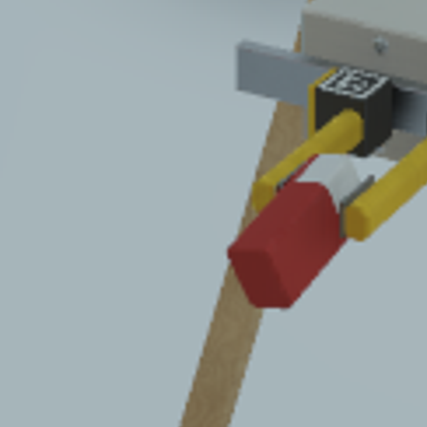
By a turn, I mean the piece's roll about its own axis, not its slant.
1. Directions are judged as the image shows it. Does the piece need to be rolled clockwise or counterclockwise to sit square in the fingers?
clockwise
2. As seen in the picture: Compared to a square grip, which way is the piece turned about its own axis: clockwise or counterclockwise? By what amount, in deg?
counterclockwise, 17°
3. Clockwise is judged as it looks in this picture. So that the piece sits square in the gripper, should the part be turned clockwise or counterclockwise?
clockwise
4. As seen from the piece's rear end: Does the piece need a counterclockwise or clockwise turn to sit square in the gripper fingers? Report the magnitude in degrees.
counterclockwise, 17°
